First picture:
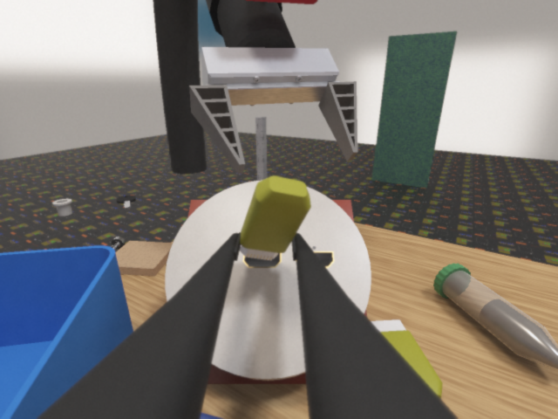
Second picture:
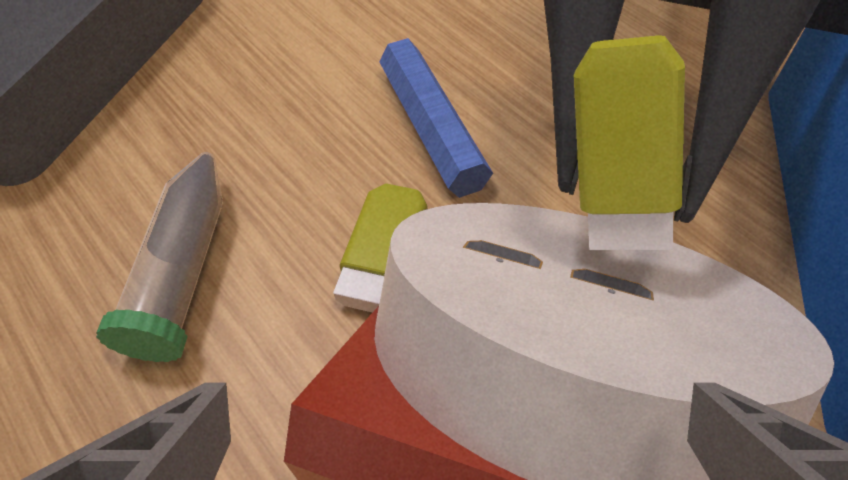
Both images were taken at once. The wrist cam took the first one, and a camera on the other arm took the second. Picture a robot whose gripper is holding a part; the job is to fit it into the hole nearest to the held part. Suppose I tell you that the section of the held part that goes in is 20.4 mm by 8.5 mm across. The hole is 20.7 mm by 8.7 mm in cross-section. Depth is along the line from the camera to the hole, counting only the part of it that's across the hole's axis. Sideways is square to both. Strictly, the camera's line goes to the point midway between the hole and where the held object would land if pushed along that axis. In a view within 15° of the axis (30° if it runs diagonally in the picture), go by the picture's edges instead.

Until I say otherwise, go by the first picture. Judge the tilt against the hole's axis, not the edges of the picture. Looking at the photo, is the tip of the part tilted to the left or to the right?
To the left.
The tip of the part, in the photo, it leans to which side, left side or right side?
left
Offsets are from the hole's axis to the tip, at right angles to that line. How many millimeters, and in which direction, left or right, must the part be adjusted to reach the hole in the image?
2 mm, right
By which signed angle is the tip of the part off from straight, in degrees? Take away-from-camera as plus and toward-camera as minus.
-7.5°
